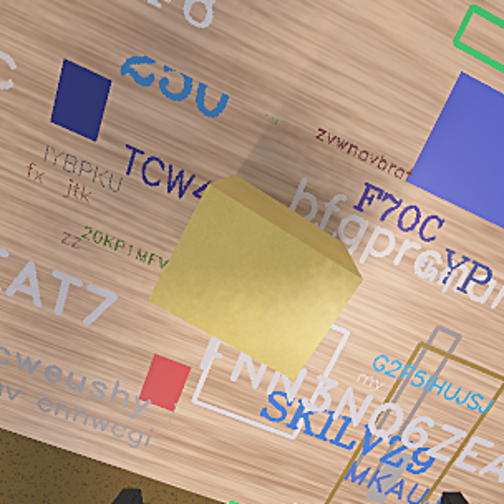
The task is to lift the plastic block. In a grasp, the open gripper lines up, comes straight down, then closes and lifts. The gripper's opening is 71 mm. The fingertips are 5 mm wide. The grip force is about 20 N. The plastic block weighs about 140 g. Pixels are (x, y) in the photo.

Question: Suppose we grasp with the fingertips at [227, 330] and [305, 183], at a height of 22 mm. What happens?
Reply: It's held firmly, and lifts cleanly.
